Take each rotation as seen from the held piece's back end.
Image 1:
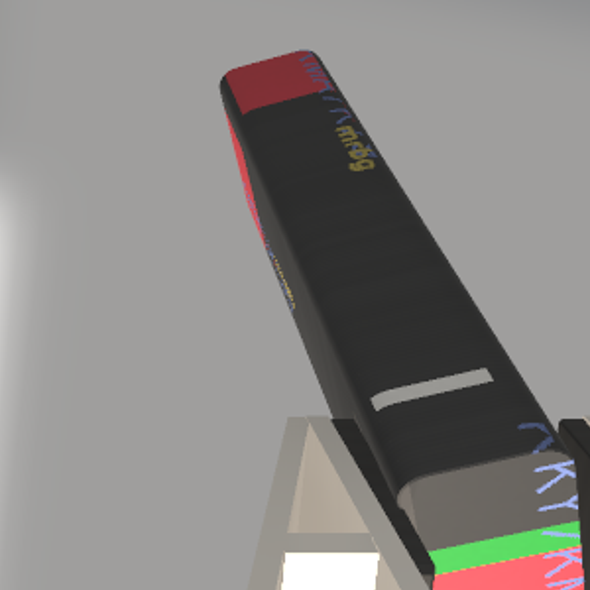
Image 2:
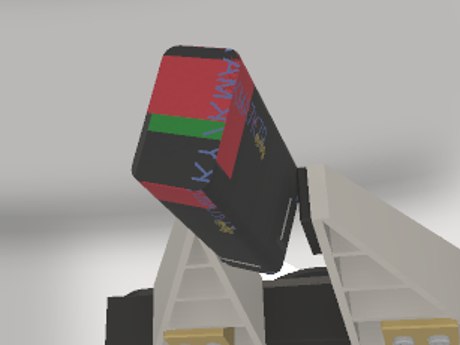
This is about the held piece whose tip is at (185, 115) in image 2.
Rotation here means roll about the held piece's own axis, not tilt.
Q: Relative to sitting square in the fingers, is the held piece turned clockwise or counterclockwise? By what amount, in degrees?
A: counterclockwise, 17.8 deg
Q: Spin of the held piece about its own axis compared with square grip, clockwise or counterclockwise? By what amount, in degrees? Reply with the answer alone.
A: counterclockwise, 17.8 deg
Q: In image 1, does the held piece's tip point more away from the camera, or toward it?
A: away
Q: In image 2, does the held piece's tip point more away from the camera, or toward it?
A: toward
